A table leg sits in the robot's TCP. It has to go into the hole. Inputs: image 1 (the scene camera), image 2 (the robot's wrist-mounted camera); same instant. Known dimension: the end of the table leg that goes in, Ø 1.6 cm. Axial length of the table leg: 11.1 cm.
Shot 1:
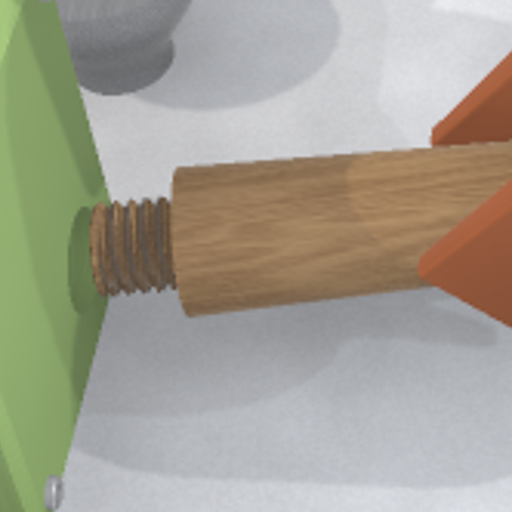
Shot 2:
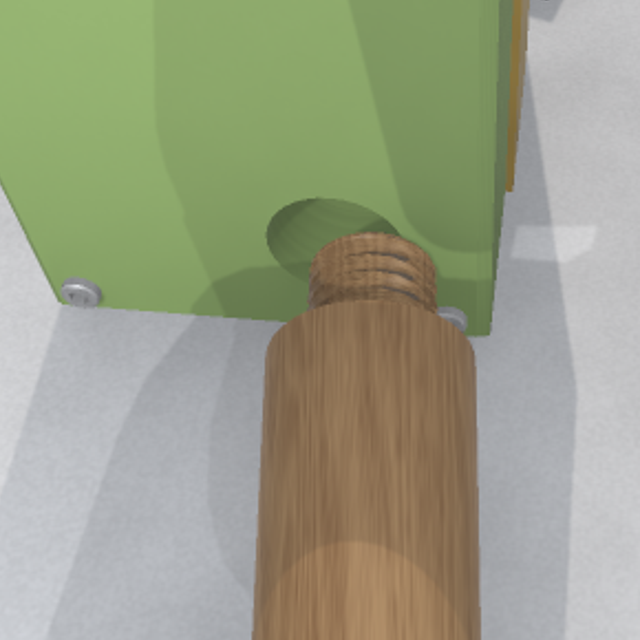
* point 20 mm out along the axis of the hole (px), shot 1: (202, 259)

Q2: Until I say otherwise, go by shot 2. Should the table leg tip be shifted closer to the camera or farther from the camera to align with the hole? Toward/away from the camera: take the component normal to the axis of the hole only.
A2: closer

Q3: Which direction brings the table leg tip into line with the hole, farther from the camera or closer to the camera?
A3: closer
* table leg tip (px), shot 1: (98, 250)

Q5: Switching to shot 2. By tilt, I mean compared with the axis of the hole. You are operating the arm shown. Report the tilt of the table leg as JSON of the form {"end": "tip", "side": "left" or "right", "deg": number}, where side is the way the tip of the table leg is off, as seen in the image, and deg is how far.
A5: {"end": "tip", "side": "left", "deg": 7.3}

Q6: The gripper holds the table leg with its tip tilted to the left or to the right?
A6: The tip is tilted to the left.
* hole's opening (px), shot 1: (83, 260)

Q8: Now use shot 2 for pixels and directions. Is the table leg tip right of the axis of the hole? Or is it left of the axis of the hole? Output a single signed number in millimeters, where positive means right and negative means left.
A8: 4.9

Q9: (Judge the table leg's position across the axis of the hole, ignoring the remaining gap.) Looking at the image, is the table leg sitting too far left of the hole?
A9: No
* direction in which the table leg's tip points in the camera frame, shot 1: [-0.99, 0.11, 0.03]
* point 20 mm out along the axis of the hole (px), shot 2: (309, 381)
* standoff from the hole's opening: 1.1 mm
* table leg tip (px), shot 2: (373, 271)
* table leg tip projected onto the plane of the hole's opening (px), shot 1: (92, 250)
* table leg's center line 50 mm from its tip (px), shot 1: (397, 220)
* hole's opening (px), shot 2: (337, 247)
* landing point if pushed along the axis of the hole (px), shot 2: (374, 264)
